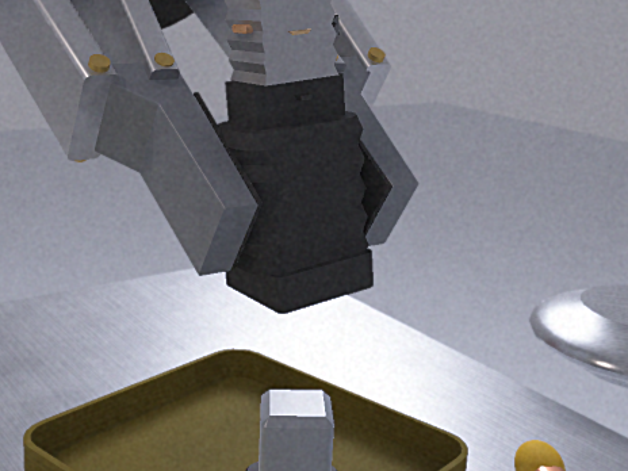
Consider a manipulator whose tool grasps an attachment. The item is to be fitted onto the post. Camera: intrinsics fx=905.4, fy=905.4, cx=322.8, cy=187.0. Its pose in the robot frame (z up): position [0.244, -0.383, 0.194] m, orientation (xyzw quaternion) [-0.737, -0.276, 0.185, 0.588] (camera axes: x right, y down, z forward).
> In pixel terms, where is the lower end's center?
[299, 285]

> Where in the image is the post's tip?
[297, 402]

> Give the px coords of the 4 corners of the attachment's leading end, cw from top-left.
[223, 284], [314, 259], [377, 286], [280, 316]

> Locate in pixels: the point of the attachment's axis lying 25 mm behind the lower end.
[291, 182]

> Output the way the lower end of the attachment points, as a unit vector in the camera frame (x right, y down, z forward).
[0.06, 0.97, 0.25]

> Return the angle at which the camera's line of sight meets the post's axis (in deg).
63

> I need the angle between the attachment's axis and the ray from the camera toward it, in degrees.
69

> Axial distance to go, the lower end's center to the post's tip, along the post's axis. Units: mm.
25.9 mm

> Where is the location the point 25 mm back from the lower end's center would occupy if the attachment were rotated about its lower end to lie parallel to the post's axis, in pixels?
[304, 181]

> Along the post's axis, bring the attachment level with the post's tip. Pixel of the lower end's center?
[294, 387]

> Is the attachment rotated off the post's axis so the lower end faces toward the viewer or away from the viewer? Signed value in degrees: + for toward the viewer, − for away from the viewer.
-1

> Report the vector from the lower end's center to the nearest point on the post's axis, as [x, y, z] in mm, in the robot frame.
[5.6, -5.5, 0.0]

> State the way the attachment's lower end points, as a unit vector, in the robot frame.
[0.08, 0.08, -0.99]

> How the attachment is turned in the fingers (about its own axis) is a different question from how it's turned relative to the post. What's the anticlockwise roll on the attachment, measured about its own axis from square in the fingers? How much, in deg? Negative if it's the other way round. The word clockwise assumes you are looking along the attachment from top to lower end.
0

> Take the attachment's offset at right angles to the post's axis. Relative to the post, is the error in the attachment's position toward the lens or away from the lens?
Away from the lens

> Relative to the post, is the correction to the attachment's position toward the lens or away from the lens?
Toward the lens

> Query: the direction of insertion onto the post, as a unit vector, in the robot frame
[0.00, 0.00, -1.00]

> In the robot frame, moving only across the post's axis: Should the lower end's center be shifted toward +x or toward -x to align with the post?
+x

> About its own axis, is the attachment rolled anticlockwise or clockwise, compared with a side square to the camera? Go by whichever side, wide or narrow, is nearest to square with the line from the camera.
anticlockwise

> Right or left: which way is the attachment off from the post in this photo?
It's off to the left.

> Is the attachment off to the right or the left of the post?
It's off to the left.

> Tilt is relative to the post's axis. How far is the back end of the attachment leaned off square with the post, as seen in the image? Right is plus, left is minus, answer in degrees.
-6°

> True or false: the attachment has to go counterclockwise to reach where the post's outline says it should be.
False.

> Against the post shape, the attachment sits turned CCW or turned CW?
CCW
